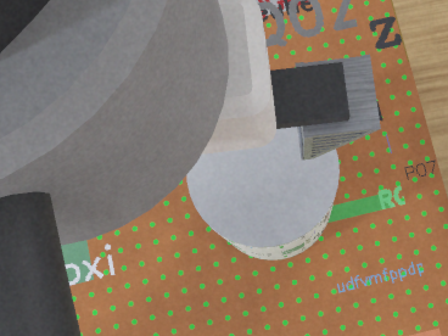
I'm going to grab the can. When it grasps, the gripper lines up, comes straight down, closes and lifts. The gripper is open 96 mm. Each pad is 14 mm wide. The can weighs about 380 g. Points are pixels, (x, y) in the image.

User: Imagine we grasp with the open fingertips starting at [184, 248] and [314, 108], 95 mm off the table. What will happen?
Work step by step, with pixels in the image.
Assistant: Way in: clear.
The fingers overlap it by 15 mm from their tips.
Width at the pads: 74 mm
Once gripped, the pads press on it head-on.
Weight: about 380 g
Center of mass: [268, 187], 5 mm horizontally from the middle of where it's gripped
The pads can hold that.
Answer: It's held firmly, and lifts cleanly.
